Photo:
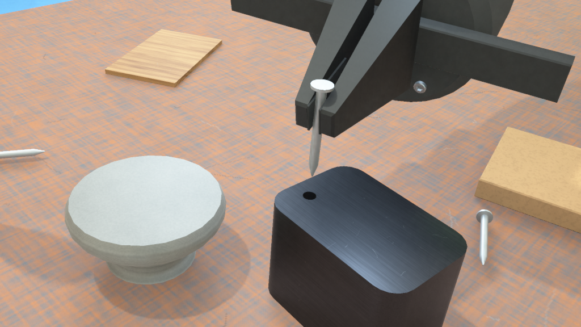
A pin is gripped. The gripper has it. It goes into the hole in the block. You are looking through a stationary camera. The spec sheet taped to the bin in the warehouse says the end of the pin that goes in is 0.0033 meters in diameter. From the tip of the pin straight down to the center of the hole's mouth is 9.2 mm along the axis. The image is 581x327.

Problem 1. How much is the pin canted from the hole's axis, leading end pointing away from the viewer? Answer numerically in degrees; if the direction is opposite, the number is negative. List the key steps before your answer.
Leading end at [312, 176]
30 mm back along its center line: [321, 96]
If it were straight, that would be at [321, 96]
The difference has a component of 0.0 px away from the viewer
At about 1.45 px/mm, that's 0.0 / 1.45 = 0.0 mm
Its top leans asin(0.0 / 30) = 0° that way
=> 0
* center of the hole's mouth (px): [309, 195]
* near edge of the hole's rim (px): [309, 199]
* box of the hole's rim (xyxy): [302, 191, 316, 199]
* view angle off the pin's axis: 56°
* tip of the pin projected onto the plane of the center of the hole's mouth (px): [309, 198]
